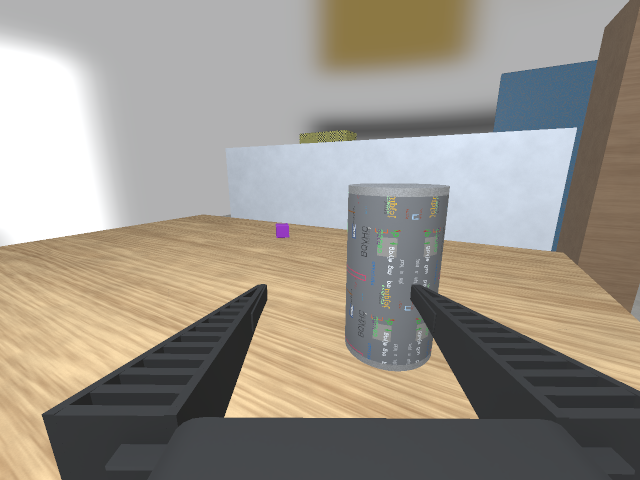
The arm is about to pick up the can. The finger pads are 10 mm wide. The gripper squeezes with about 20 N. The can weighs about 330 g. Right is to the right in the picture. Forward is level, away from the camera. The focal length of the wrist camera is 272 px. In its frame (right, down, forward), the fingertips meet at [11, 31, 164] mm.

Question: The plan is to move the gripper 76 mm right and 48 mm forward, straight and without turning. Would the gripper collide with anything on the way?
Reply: Yes

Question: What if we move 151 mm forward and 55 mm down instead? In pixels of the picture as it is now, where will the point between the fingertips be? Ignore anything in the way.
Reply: [329, 280]

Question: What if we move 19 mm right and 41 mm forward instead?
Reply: [360, 268]

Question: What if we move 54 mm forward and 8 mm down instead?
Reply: [334, 272]

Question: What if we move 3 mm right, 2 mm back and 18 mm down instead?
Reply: [343, 321]

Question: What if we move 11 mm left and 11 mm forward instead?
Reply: [320, 284]

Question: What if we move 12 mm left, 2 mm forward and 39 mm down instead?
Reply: [319, 345]

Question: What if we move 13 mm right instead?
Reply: [361, 291]
